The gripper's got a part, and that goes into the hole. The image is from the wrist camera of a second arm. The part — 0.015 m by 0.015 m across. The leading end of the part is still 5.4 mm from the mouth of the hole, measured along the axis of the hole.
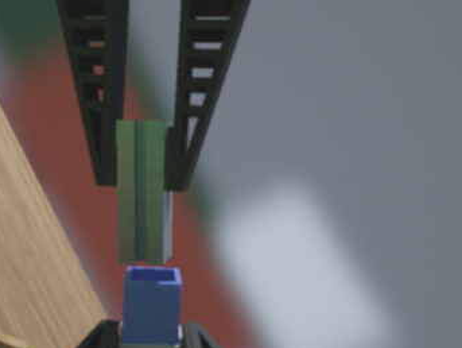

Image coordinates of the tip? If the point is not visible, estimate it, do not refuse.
(146, 258)

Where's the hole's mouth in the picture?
(152, 274)

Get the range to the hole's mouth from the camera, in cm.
14.6 cm

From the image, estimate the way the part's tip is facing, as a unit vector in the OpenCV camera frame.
[-0.01, 0.98, 0.18]

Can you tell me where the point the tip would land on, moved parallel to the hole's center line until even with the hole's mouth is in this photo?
(145, 274)

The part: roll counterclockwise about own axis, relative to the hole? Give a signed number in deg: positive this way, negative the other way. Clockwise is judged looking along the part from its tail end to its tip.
-12

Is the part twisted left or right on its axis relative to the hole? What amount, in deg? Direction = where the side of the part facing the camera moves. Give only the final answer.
12° left

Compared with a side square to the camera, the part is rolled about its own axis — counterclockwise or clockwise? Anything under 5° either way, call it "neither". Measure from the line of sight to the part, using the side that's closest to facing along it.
clockwise

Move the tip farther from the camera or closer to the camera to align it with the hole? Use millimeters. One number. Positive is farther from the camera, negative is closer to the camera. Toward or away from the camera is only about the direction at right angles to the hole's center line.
0

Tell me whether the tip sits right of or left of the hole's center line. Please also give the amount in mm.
2 mm left

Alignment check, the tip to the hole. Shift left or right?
right
